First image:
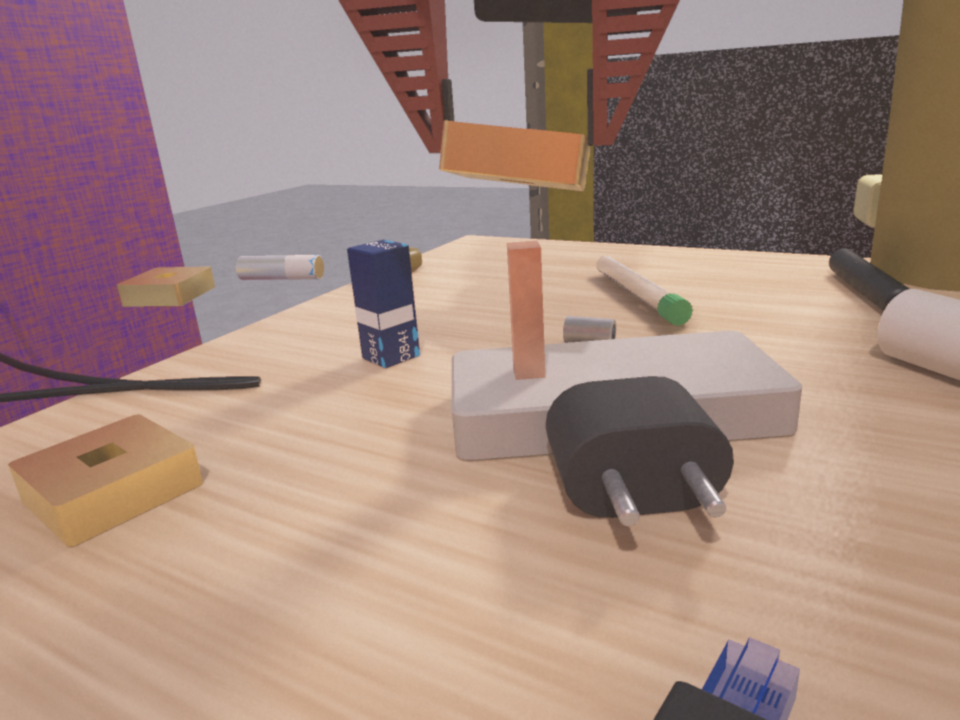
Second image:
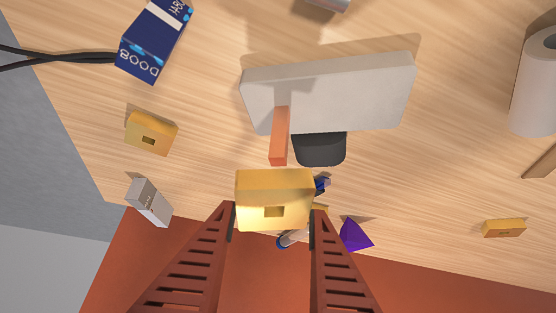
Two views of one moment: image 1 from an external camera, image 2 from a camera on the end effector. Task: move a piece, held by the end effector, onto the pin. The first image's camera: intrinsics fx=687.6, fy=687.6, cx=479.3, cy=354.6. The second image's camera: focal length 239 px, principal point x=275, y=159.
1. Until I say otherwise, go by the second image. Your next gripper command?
Swing the piece's rear end 8 degrees left and 11 degrees away from the camera, pivoting on its leading end. Turn it 13 degrees counterclockwise, as seen from its rear end. Shift the piece 1.1 mm right and 1.1 mm toward the camera. Then guide it straight on.
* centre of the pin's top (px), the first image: x=523, y=244
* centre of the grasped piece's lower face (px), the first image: x=516, y=181
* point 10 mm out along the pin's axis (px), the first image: x=522, y=210
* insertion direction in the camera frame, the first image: [0.07, 0.93, 0.37]
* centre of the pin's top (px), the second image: x=277, y=162
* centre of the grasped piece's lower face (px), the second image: x=272, y=191
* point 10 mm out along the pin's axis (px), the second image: x=276, y=177
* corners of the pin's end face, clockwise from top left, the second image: x=267, y=157, x=284, y=157, x=286, y=166, x=271, y=166
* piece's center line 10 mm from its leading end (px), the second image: x=273, y=207
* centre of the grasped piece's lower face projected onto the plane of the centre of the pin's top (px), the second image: x=275, y=162
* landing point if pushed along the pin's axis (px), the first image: x=519, y=245
